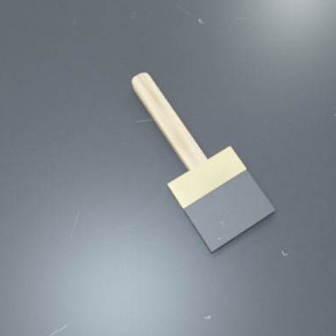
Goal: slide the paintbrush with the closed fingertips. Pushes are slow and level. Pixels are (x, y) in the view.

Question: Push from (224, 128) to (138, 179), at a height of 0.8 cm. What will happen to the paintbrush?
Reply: It slides, and turns counterclockwise by about 45° (seen from above).
